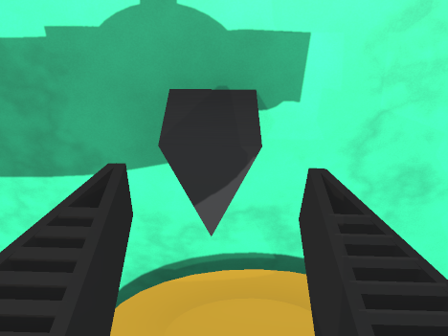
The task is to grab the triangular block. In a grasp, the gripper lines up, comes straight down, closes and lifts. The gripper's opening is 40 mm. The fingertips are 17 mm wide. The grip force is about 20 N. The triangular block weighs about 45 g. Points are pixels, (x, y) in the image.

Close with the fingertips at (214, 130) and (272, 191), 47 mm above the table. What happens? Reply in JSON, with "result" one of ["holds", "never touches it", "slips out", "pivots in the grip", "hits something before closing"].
{"result": "never touches it"}
